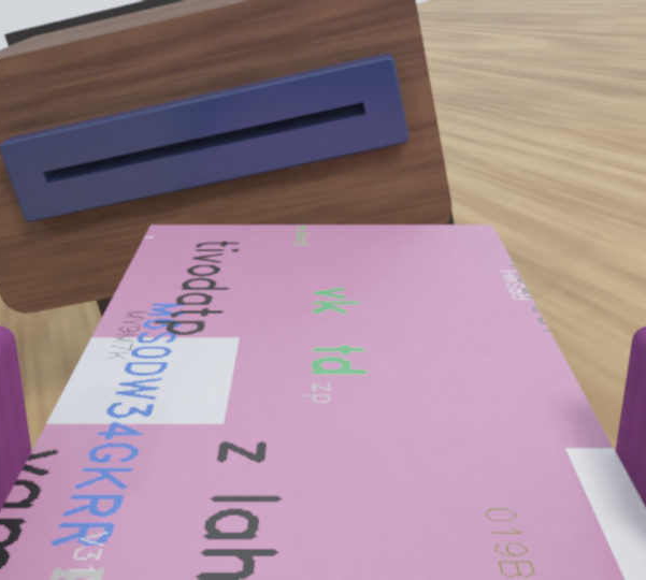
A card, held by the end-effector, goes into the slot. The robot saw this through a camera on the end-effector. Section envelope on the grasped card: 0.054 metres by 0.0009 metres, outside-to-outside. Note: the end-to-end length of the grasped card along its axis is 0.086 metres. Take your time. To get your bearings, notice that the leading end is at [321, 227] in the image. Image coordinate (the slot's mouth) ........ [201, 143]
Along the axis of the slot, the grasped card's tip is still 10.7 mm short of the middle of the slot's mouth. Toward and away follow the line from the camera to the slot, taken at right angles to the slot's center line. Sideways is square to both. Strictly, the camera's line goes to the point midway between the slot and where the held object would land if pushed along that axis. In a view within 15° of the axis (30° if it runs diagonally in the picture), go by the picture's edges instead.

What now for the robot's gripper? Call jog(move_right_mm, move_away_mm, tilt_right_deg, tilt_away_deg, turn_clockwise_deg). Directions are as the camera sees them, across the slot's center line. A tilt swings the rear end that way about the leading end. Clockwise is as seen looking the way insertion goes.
jog(-22.8, -3.1, -2, 0, -13)
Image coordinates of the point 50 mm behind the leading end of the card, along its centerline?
[322, 379]
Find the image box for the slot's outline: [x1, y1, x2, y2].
[44, 102, 363, 182]
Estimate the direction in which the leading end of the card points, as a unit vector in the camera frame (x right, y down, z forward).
[0.00, -0.39, 0.92]
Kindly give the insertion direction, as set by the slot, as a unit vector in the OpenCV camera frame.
[0.04, -0.39, 0.92]
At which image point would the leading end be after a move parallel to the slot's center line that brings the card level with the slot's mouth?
[323, 207]
